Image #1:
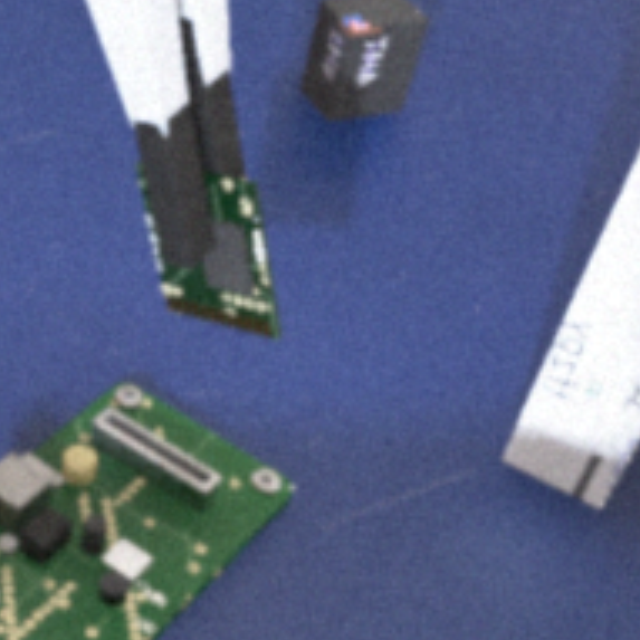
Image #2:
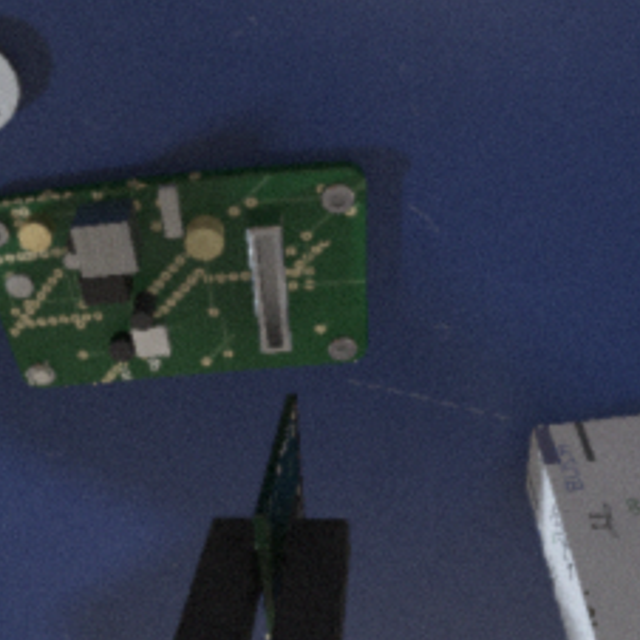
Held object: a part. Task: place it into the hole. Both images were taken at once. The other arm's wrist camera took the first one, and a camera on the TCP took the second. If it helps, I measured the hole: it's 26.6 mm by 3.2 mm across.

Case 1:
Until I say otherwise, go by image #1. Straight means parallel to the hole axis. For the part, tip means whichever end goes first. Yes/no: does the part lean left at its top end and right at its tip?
yes
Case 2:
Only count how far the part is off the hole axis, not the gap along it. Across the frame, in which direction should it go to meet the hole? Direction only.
left
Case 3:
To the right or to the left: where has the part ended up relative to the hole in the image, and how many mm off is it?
To the right, 8 mm
